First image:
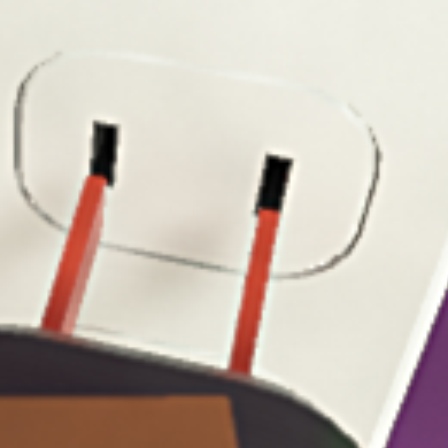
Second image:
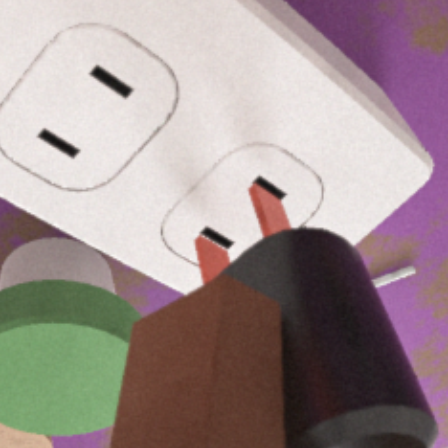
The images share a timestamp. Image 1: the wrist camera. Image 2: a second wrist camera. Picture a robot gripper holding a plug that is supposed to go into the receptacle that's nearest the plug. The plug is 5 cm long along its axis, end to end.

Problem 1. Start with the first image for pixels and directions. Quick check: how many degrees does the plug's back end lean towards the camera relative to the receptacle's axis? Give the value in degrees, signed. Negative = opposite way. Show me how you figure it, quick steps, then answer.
If it were straight, the plug would be seen about 49° from end-on
It's seen about 50° from end-on
Its back end leans 50 - 49 = 1° farther from the camera, so its tip points closer to the camera
Answer: -1

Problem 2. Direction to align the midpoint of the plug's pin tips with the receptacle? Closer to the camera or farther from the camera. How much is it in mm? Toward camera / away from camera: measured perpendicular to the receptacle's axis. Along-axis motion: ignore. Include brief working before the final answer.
The first image: tip at [179, 217], receptacle at [187, 171]
The second image: tip at [236, 219], receptacle at [243, 213]
Let g be the gap along the axis, d the offset away from the first image's camera, and s the offset to the right in the first image
s ≈ 0.2 mm
In the first image it looks 3.5 mm out along the axis: 0.73 g + 0.69 d = 3.5
In the second image it looks 0.6 mm out along the axis: 0.66 g - 0.66 d + 0.36 s = 0.6
Solving: g = 2.9 mm, d = 2.1 mm
Answer: 2.1 mm closer
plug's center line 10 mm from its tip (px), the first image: [153, 323]
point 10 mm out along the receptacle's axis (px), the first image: [162, 272]
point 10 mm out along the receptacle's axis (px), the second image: [256, 254]
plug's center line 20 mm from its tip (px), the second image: [262, 309]
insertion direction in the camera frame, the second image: [-0.20, -0.59, 0.78]
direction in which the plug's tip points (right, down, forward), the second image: [-0.18, -0.58, 0.79]
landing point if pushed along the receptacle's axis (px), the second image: [233, 208]
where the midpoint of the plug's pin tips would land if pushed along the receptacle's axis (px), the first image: [185, 190]

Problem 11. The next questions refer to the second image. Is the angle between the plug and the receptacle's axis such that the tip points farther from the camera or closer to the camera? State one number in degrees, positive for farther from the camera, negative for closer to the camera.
1
